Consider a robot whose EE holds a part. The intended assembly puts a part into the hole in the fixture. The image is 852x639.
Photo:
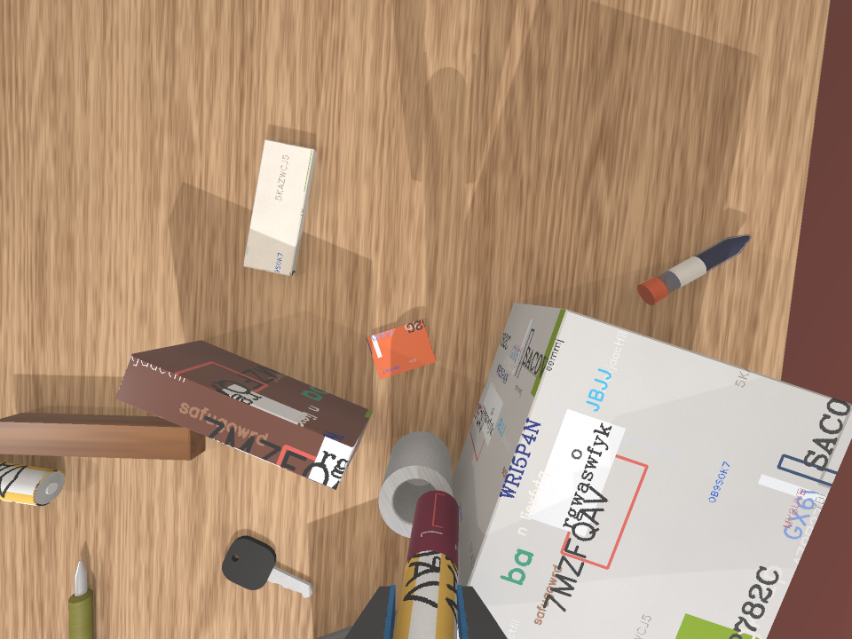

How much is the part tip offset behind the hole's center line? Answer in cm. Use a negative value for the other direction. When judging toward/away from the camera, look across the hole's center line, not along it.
-0.2

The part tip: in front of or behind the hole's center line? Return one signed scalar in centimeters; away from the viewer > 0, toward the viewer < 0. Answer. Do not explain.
-0.2

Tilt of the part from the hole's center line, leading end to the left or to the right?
right

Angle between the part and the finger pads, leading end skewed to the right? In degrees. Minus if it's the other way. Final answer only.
5

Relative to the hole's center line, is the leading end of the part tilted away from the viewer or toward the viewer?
toward

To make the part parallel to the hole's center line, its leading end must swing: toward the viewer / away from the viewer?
away

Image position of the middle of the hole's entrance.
(416, 502)

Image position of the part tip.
(437, 508)

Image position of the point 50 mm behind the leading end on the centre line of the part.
(426, 622)

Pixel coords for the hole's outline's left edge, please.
(392, 500)

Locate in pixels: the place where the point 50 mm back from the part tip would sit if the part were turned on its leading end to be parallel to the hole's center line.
(437, 601)

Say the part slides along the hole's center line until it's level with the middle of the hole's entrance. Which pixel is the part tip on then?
(437, 499)
